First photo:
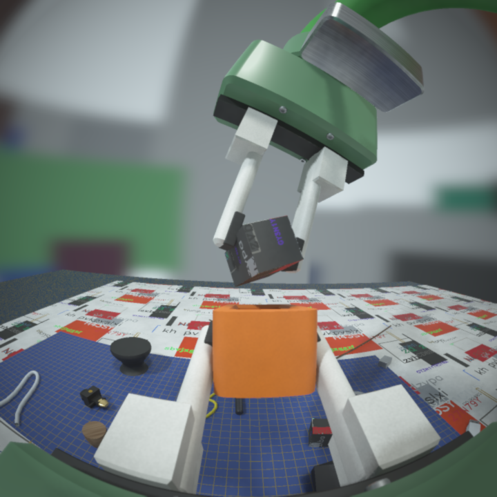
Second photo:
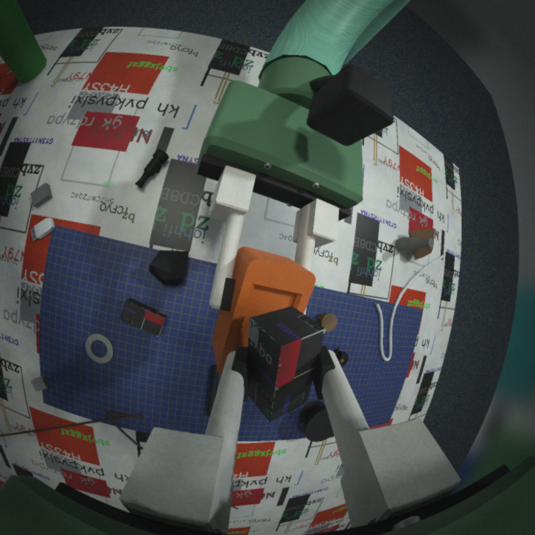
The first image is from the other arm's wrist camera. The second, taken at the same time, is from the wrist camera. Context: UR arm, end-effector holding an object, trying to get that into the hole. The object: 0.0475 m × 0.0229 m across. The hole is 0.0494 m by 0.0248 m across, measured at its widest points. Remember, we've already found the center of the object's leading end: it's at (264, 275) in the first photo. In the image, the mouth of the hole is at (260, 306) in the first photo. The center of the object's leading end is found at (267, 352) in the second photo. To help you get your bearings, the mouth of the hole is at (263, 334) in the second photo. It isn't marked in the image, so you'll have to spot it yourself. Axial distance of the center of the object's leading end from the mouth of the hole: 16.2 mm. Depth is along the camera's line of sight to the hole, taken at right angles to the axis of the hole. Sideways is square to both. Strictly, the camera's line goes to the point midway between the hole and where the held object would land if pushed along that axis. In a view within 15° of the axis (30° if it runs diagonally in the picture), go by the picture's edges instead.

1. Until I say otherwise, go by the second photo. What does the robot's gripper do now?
Swing the object's back end 13.7° left and 11.8° towards the camera, pivoting on its leading end. Turn it 15.9° clockwise, as seen from its back end. Move the object 2.7 mm right. Then push it straight in.

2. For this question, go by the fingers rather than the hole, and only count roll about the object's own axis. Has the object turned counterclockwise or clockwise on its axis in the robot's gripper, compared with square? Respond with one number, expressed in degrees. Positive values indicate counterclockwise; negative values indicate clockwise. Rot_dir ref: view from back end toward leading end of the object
-5.3
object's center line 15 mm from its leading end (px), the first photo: (255, 249)
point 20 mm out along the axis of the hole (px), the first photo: (260, 268)
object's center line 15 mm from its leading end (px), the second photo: (286, 371)
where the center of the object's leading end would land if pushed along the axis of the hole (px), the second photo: (258, 336)
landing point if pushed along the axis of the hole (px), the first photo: (264, 306)

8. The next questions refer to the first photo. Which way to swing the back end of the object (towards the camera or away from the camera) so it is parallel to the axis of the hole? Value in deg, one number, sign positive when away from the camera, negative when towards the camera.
1.5

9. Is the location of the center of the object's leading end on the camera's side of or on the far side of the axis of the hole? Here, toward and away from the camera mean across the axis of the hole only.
far side

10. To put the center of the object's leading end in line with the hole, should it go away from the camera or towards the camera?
towards
